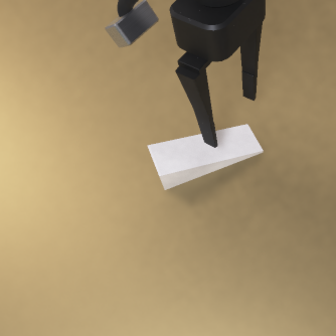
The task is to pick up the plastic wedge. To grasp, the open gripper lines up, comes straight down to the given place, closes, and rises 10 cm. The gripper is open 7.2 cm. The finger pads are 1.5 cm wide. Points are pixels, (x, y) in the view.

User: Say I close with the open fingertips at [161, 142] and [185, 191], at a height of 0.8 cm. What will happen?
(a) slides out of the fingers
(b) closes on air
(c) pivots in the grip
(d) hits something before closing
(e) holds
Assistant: e
